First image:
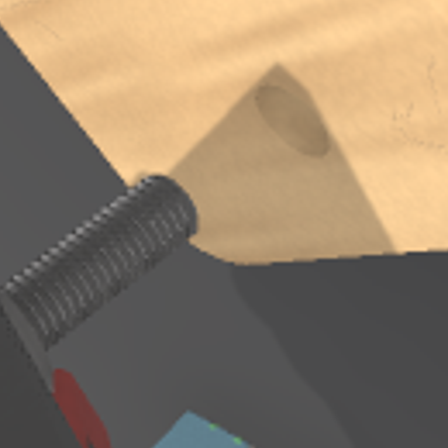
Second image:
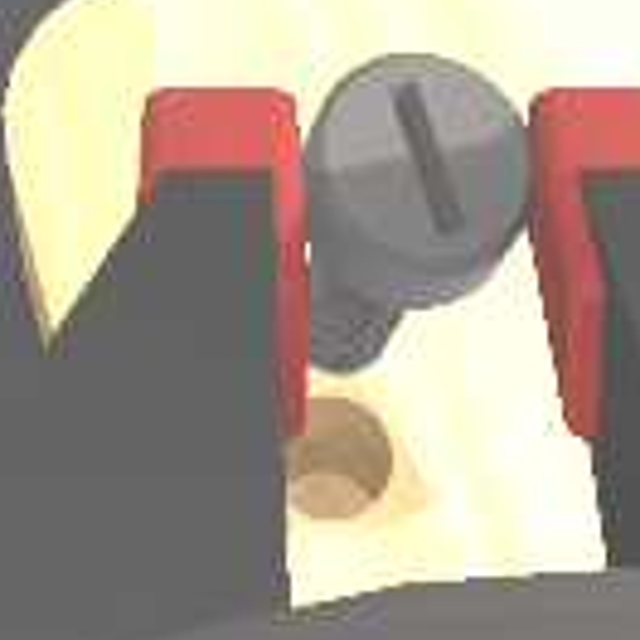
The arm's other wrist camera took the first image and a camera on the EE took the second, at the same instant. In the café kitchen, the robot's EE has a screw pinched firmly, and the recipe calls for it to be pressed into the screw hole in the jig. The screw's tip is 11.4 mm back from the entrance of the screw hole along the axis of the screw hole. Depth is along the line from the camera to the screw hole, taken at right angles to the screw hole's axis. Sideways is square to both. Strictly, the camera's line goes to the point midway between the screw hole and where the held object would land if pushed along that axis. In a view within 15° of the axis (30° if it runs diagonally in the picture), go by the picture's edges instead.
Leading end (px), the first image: (172, 203)
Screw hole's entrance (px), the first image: (292, 121)
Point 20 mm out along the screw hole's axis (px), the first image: (126, 284)
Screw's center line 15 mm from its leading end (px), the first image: (37, 307)
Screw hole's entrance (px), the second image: (329, 457)
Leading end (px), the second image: (336, 324)
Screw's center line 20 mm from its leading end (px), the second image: (409, 188)
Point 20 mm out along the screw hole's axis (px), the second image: (341, 322)
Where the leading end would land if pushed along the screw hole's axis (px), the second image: (330, 400)
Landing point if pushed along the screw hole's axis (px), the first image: (263, 115)
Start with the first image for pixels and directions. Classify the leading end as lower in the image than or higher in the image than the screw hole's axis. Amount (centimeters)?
Higher, 0.19 cm
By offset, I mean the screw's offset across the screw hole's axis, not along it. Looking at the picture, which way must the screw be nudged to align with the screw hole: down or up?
Down
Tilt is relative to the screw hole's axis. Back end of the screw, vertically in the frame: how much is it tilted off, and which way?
5.6°, up
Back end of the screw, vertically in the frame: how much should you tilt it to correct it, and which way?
5.6°, down
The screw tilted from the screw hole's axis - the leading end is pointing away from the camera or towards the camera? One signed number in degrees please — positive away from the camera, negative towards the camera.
+7.3
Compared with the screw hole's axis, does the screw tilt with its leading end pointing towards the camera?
No
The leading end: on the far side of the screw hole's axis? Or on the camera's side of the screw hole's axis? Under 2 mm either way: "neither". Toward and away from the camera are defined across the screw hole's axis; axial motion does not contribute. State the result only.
Far side
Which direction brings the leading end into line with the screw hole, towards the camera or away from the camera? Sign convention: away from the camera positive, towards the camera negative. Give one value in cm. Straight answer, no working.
-0.28
